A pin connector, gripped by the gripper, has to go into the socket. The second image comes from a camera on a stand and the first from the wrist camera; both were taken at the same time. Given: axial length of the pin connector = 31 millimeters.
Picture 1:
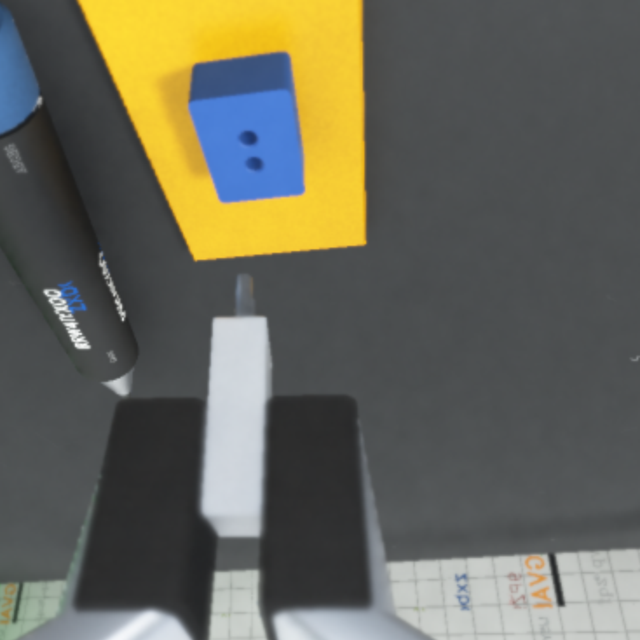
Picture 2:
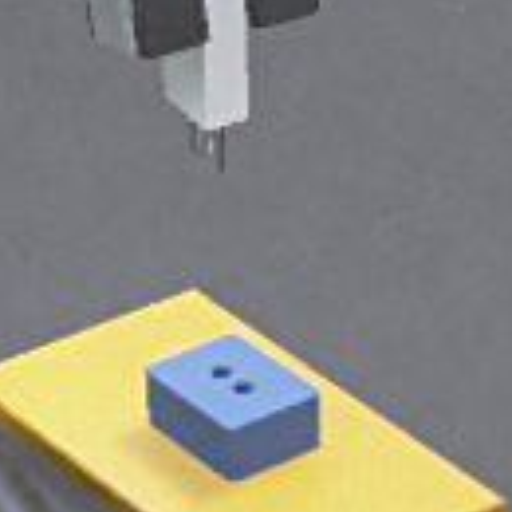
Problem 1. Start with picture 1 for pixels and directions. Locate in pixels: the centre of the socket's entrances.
(251, 152)

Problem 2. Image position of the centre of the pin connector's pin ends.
(246, 290)

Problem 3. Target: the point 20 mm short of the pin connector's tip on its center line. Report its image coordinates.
(241, 433)

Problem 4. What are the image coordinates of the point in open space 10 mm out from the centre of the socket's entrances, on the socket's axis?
(249, 199)

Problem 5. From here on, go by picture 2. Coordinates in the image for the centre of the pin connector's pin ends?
(208, 160)

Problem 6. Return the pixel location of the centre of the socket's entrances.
(232, 379)

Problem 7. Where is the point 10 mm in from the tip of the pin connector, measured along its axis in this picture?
(205, 92)

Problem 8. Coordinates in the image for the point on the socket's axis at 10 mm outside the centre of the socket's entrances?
(229, 314)

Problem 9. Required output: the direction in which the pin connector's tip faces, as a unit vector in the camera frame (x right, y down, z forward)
[0.00, 0.83, 0.56]

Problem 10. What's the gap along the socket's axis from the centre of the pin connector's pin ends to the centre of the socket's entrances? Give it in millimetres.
31 mm

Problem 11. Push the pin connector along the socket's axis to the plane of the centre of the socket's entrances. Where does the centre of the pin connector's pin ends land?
(216, 361)

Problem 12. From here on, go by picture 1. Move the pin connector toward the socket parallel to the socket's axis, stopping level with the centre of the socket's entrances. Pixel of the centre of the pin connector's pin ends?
(251, 125)

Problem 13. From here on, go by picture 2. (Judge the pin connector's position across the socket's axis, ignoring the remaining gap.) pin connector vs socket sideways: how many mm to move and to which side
2 mm, right

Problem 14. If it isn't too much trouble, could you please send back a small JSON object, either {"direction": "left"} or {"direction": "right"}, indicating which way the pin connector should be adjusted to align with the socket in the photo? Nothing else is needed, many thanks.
{"direction": "right"}

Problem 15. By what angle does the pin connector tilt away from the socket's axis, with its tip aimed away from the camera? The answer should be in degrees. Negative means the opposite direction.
0

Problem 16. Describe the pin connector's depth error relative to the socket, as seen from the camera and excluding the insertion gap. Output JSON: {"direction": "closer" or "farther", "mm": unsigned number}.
{"direction": "farther", "mm": 5}

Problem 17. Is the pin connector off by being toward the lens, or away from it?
Away from the lens, 5 mm.

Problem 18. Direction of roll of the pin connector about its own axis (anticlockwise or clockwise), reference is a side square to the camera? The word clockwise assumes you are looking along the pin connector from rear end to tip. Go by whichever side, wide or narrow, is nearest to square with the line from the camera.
anticlockwise
